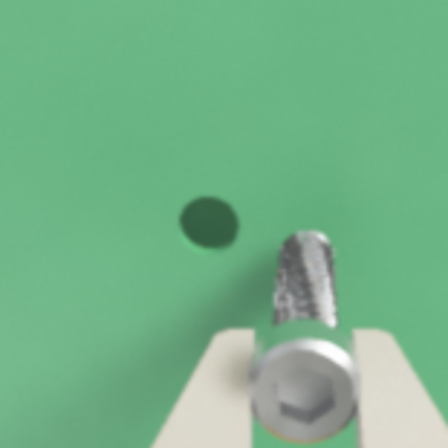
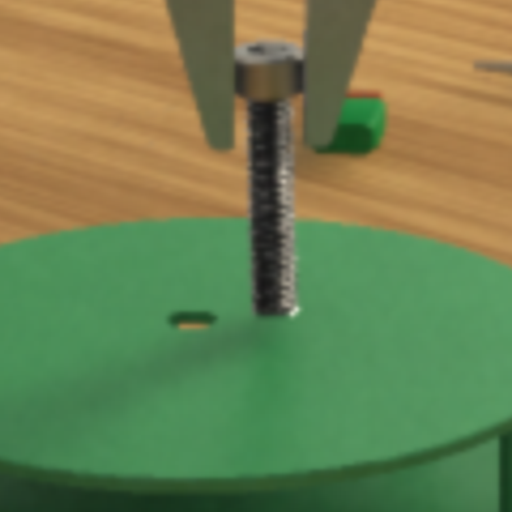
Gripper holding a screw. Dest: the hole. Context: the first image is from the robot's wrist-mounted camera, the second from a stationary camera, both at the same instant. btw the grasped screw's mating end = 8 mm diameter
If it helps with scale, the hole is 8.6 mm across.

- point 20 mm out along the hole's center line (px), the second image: (189, 207)
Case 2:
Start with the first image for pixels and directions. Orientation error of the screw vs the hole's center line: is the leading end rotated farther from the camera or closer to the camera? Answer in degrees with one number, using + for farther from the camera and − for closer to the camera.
0
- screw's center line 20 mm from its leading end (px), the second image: (271, 198)
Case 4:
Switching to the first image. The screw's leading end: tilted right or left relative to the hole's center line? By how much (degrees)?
1° right
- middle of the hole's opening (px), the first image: (208, 225)
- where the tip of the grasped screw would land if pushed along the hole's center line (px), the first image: (306, 251)
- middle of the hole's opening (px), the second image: (191, 319)
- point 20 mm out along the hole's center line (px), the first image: (198, 274)
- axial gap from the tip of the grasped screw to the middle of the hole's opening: 2.3 mm
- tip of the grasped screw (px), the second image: (274, 311)
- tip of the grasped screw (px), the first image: (306, 256)
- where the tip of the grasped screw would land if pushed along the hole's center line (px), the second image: (274, 324)
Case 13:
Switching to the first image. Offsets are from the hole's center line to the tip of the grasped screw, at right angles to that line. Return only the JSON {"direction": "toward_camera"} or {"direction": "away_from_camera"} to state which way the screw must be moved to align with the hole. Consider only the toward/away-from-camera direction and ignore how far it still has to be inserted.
{"direction": "toward_camera"}
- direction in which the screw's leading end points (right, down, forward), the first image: [0.02, -0.39, 0.92]
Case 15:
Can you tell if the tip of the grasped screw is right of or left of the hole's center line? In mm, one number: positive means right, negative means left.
14.0
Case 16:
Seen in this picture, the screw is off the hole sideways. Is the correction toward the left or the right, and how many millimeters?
Toward the left, 14.0 mm
